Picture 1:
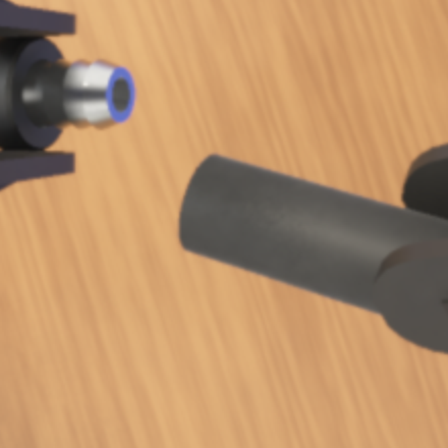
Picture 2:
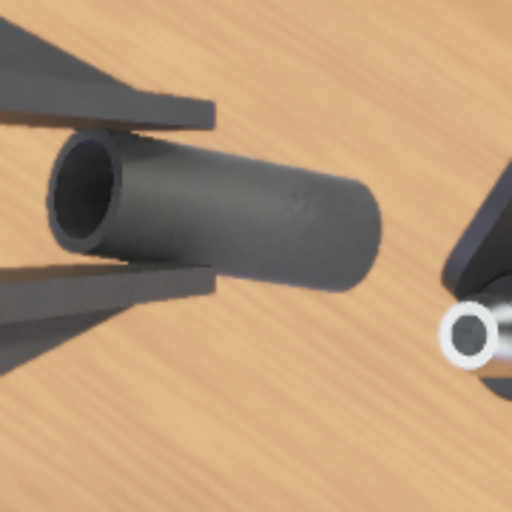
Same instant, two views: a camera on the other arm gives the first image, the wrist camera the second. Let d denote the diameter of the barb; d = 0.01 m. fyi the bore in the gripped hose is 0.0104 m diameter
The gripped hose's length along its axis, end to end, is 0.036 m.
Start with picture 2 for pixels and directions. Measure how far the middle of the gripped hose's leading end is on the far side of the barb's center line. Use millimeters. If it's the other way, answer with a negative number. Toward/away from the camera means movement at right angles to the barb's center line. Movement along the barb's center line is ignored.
9.2

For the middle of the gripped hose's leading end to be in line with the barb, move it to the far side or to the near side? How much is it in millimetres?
near side, 9.2 mm

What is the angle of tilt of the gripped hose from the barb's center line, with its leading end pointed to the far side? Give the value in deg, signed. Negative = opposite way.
-14
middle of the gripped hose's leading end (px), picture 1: [199, 202]
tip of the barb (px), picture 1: [121, 94]
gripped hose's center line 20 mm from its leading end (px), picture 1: [345, 247]
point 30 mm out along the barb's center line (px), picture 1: [326, 97]
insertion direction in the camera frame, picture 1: [-0.83, -0.01, 0.56]
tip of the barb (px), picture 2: [468, 335]
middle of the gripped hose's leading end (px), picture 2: [343, 235]
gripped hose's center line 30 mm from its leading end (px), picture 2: [133, 198]
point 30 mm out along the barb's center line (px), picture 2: [326, 333]
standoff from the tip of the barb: 13.7 mm
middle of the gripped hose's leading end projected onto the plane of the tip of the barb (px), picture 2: [405, 241]
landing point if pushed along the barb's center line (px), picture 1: [110, 196]

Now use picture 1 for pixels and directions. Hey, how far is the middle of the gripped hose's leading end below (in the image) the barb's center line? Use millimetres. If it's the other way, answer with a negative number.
14.0

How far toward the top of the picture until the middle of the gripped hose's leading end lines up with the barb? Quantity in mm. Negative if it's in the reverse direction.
14.0
